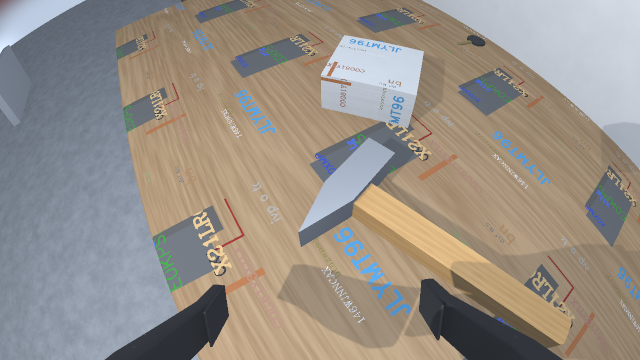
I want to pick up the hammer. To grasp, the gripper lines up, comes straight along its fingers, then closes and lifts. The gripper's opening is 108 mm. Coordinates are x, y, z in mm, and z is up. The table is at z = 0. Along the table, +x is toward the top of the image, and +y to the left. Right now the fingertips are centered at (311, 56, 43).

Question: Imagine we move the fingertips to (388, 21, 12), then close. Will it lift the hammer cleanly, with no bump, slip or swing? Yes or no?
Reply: No
